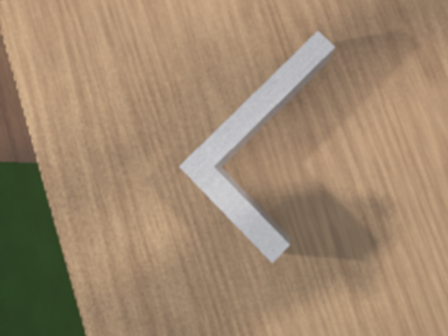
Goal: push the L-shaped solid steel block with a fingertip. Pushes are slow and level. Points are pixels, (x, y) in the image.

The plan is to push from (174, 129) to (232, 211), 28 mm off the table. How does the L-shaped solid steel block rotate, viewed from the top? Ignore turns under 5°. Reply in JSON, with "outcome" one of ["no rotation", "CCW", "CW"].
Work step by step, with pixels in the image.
In the image, it goes mostly down.
The center of mass is at (254, 145).
The push's line passes left of the center of mass.
Pushing down, left of the center of mass, turns it counterclockwise.
Answer: {"outcome": "CCW"}
